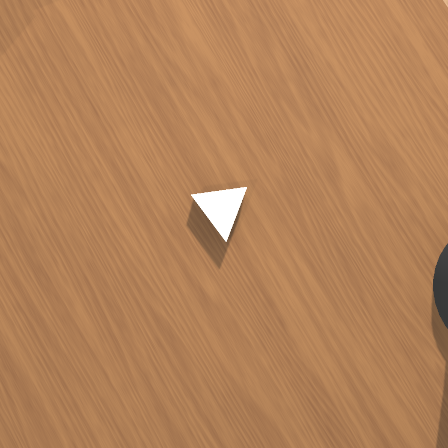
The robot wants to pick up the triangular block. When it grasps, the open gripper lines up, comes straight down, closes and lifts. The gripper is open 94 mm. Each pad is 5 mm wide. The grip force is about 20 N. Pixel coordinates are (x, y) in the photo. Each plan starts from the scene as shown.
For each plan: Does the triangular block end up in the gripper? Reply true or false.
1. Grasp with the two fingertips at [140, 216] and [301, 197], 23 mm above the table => false
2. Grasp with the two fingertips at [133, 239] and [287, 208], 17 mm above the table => false
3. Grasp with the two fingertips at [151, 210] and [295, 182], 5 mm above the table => true
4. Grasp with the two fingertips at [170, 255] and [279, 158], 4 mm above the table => true
